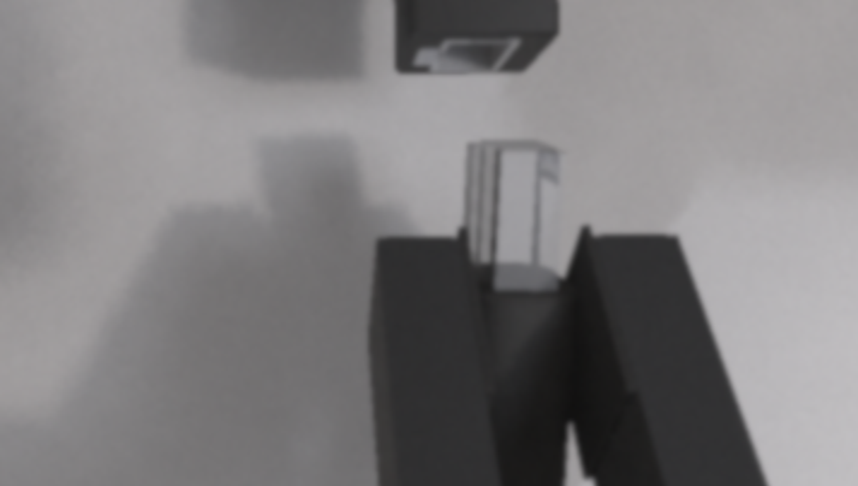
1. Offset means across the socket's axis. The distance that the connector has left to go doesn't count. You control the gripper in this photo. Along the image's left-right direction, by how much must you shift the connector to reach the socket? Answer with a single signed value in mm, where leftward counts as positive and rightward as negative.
+5 mm

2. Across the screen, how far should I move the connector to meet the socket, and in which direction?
5 mm to the left

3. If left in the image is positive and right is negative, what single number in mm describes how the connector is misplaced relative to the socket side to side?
-5 mm

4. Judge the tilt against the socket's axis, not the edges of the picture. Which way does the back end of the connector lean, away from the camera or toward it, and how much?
Away from the camera, 16 degrees.

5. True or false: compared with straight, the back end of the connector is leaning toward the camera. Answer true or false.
false

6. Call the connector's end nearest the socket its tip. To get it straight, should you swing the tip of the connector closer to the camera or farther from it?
farther

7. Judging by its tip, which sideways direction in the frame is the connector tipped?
Right

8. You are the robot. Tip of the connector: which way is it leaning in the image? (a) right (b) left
a

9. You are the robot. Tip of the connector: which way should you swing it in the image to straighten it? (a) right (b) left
b
